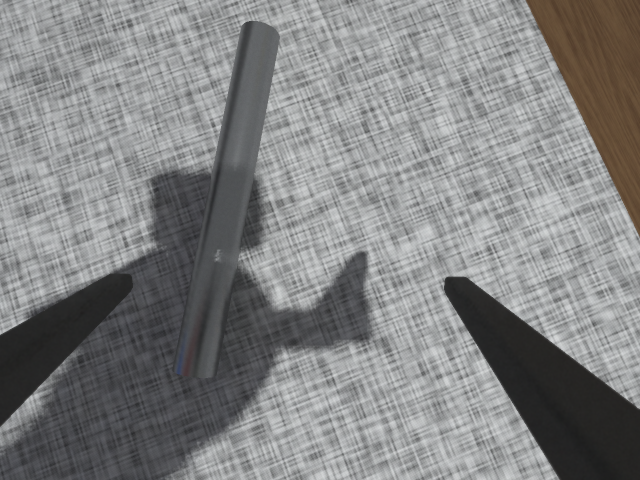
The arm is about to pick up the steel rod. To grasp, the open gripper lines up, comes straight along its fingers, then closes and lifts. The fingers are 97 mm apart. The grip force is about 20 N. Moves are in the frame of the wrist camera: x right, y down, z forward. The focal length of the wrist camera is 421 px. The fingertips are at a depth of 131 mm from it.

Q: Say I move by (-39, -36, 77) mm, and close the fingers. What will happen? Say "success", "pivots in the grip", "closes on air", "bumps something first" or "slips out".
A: closes on air

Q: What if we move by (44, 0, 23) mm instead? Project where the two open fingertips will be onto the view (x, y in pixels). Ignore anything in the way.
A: (279, 275) and (545, 277)
